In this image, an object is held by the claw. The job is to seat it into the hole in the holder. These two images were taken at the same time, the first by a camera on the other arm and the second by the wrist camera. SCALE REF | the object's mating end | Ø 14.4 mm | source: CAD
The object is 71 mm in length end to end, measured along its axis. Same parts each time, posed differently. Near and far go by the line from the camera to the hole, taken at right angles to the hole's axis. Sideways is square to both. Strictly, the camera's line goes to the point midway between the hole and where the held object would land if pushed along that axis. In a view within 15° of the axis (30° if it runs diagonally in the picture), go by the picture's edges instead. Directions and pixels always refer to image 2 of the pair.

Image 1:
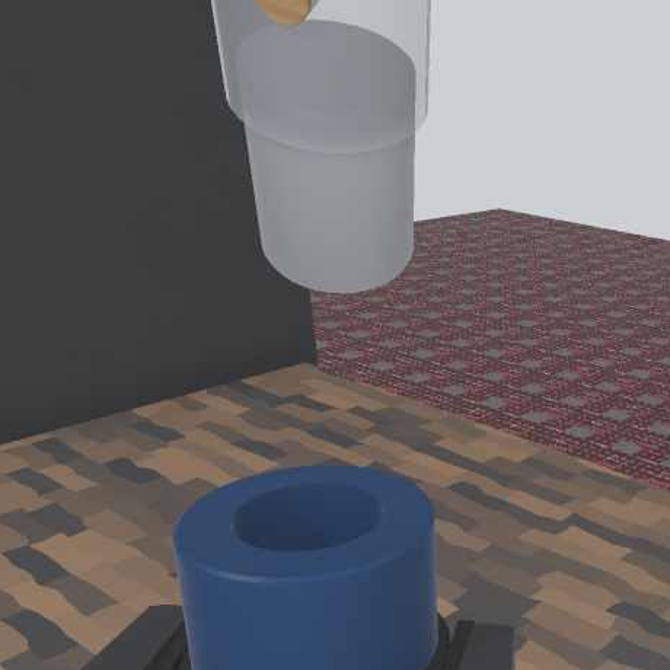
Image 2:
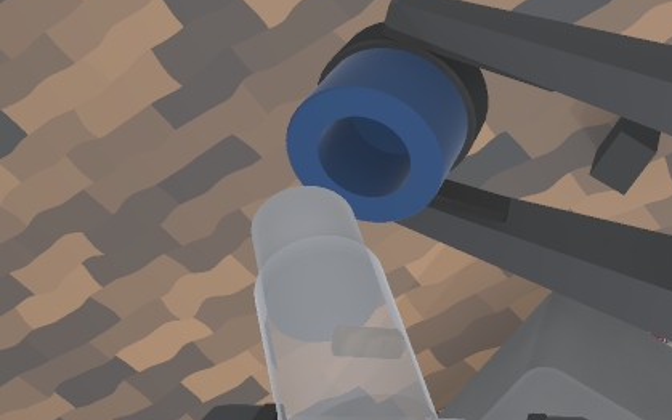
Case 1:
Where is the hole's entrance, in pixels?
(364, 157)

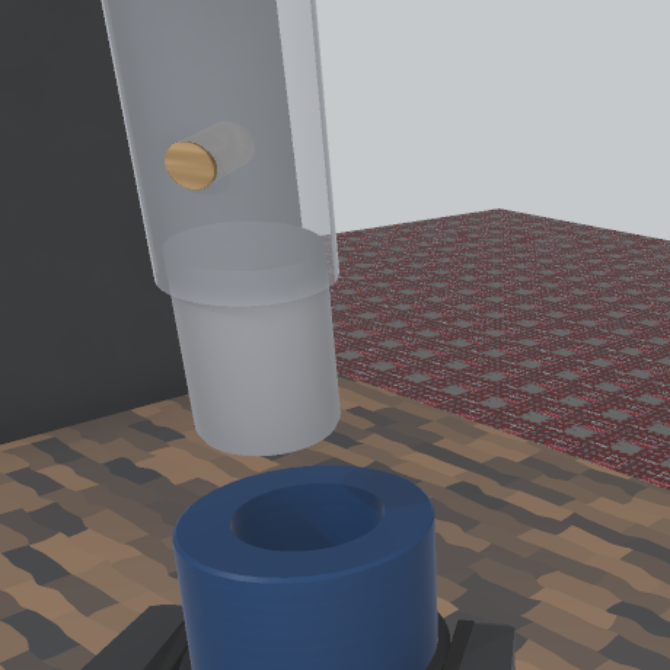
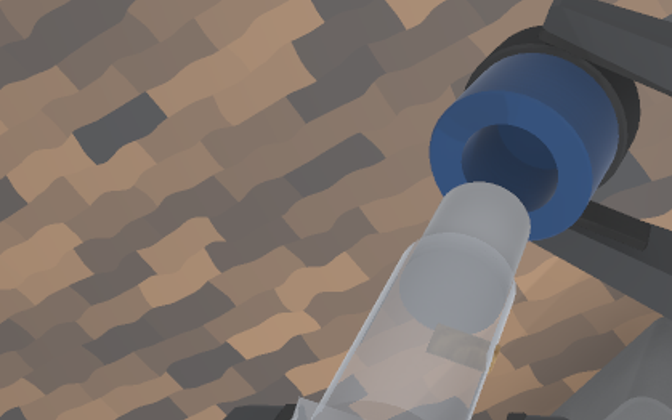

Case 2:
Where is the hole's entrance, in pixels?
(509, 169)

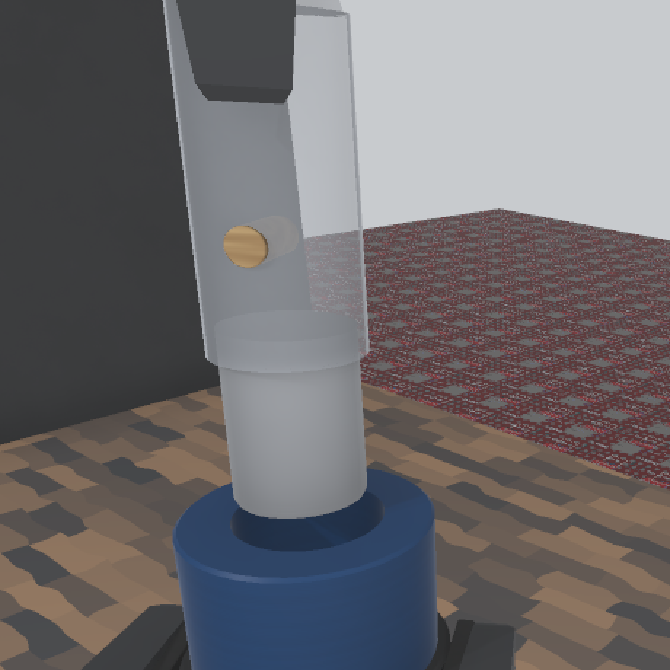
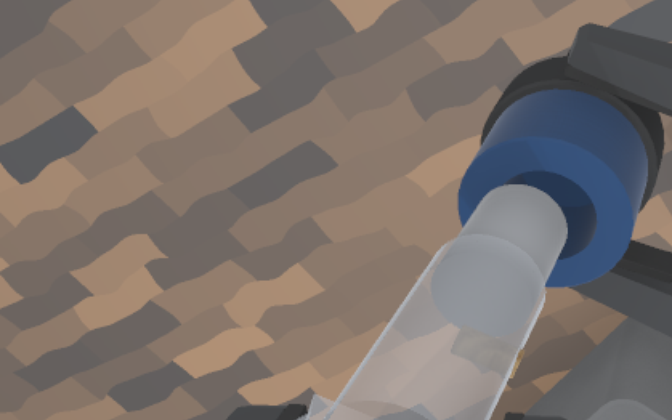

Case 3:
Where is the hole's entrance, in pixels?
(545, 216)

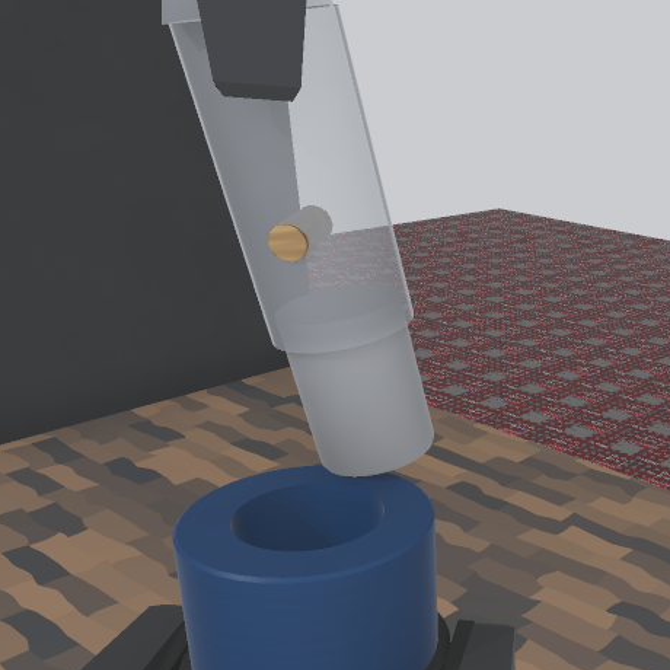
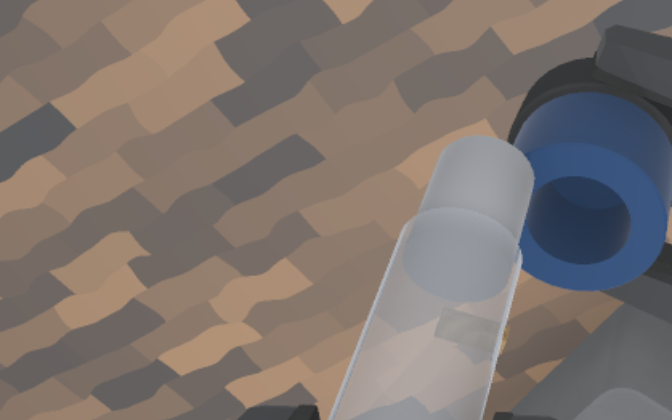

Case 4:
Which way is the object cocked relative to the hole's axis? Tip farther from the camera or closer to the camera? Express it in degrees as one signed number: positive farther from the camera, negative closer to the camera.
-11

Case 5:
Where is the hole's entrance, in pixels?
(578, 221)

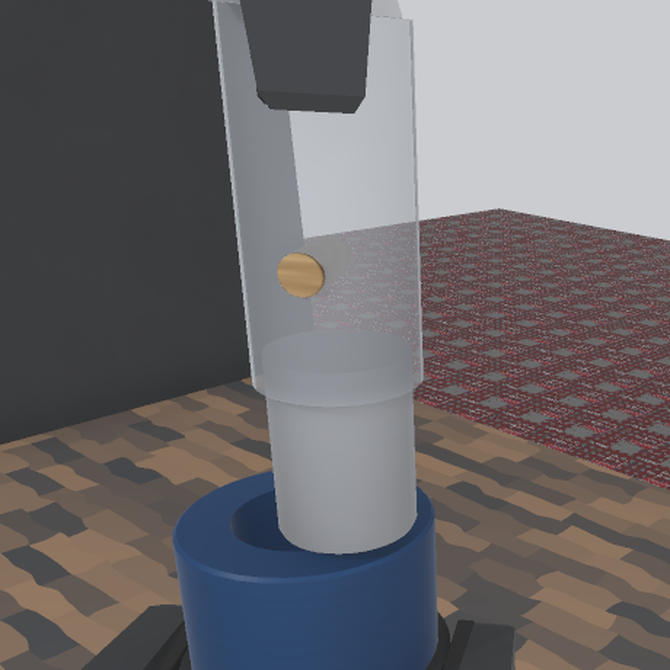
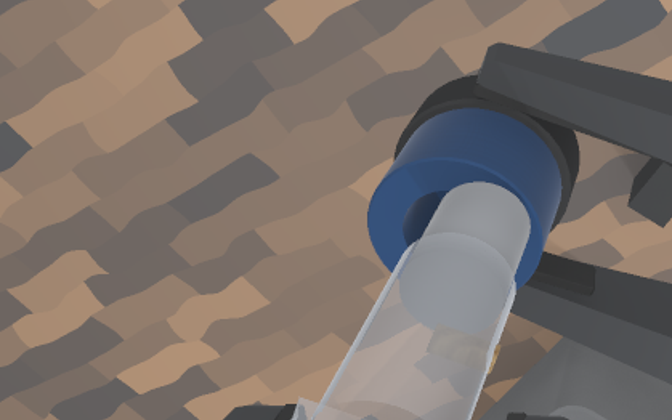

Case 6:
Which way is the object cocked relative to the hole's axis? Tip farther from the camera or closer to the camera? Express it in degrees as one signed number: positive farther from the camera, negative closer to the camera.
0

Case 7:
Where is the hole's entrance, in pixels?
(455, 235)

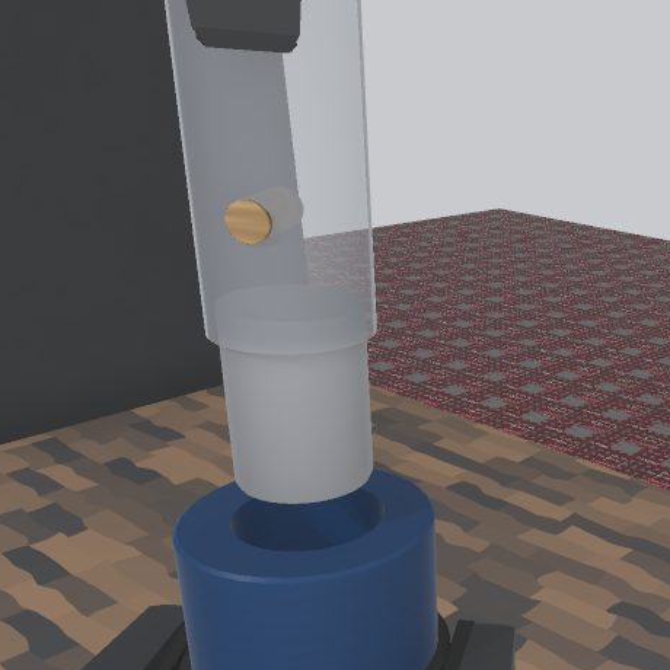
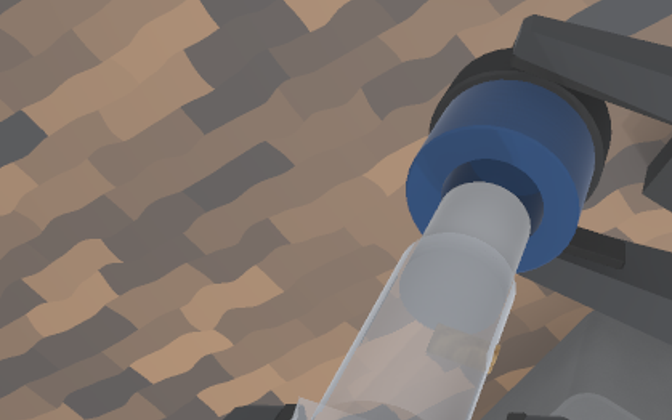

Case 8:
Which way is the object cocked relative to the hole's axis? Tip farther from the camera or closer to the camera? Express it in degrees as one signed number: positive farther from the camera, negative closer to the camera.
0

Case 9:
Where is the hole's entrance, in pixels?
(492, 204)
